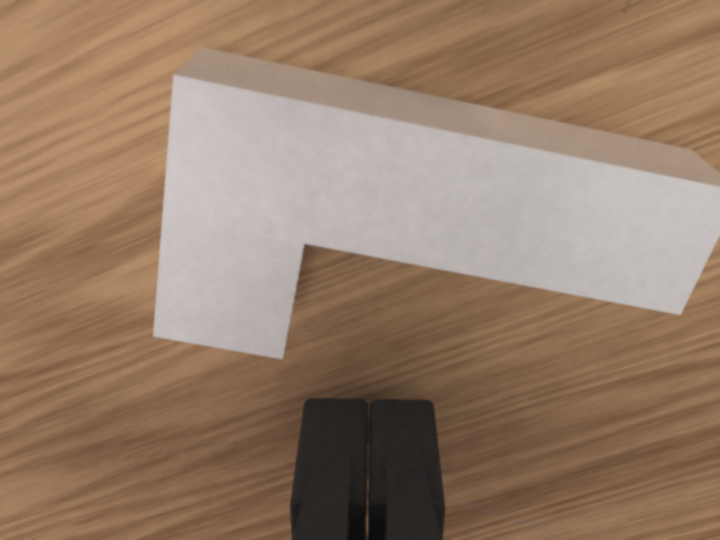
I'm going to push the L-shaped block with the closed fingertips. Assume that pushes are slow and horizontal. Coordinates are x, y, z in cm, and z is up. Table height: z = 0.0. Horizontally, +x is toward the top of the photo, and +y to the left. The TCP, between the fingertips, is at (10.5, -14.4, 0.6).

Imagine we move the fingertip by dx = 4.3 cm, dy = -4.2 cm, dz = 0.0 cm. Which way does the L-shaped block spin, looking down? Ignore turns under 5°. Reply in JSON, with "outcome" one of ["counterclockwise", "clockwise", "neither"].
{"outcome": "counterclockwise"}

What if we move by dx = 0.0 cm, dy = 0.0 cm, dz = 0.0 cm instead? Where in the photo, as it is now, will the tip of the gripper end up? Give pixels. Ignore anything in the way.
(367, 436)
